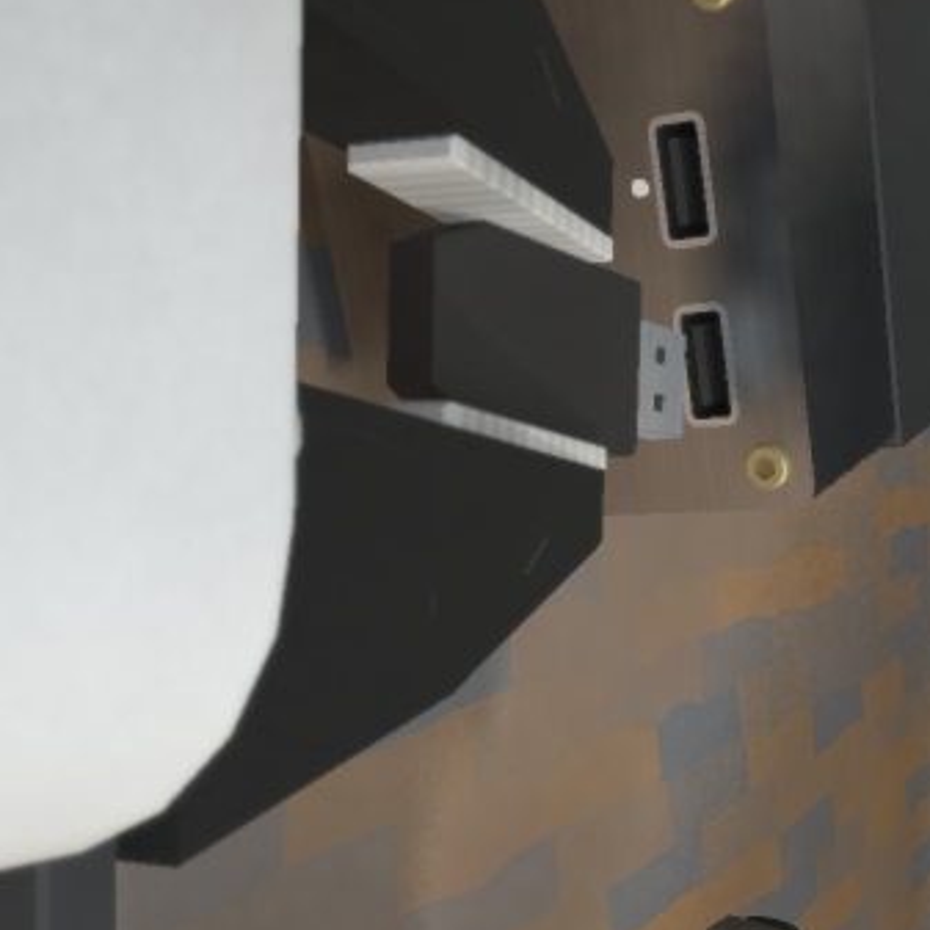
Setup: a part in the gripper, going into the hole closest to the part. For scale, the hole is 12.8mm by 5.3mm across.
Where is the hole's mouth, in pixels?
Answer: (705, 365)
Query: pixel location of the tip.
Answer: (668, 387)
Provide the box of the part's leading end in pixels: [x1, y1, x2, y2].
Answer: [650, 334, 686, 439]
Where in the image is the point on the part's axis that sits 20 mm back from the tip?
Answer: (569, 359)
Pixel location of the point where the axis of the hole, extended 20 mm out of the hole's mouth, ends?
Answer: (635, 394)
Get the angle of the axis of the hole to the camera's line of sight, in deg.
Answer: 24
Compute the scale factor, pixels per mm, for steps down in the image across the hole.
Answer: 8.4
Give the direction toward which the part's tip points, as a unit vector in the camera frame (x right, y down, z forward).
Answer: [0.51, -0.04, 0.86]
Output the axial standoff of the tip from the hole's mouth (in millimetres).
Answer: 8.3
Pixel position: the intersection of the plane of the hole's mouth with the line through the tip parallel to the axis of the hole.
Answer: (696, 375)
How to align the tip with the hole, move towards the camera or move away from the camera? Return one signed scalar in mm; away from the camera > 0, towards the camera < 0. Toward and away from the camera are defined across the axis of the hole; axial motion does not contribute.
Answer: -1.7
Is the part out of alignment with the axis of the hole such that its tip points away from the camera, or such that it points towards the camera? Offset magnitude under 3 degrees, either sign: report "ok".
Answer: ok
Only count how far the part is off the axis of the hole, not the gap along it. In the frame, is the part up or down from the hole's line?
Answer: It's down from the line in the frame.
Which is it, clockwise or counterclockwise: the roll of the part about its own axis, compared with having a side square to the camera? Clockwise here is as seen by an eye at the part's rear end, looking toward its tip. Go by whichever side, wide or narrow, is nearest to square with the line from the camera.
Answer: Counterclockwise
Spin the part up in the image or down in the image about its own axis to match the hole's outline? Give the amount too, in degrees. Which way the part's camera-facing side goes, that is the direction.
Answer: 1 degree up
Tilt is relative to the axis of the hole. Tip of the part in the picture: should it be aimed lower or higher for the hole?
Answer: higher
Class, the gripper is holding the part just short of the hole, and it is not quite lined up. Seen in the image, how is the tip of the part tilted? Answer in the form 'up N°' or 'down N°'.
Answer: down 19°
